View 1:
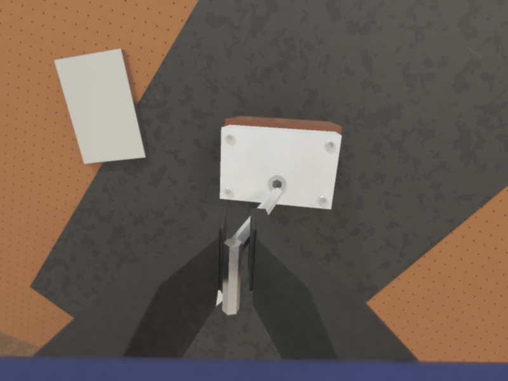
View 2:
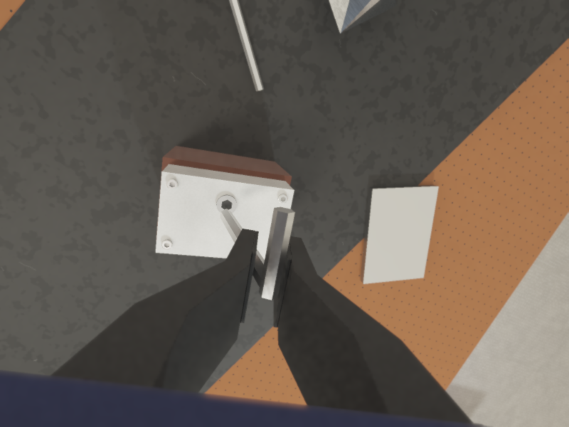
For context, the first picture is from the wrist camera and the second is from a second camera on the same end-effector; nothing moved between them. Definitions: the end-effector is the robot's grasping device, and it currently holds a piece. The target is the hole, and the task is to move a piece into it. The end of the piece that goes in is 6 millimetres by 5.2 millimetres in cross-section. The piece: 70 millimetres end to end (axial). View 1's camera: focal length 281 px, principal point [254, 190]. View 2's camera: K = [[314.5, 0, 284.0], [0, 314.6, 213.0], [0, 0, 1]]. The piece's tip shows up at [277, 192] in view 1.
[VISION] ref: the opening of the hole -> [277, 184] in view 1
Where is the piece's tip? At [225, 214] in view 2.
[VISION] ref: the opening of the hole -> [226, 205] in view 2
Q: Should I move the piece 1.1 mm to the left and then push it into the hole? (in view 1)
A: No. Tilt the piece's rear end 10° to the right, pivoting on its tip. Then make that move, and slide it straight in.
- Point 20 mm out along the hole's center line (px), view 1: [275, 194]
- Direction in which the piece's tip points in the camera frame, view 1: [0.30, -0.28, 0.91]
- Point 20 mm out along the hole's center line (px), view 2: [228, 217]
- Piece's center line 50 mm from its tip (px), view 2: [254, 260]
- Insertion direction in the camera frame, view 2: [-0.20, -0.30, 0.93]
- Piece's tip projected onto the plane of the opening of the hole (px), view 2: [224, 204]
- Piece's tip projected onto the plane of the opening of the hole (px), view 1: [278, 184]
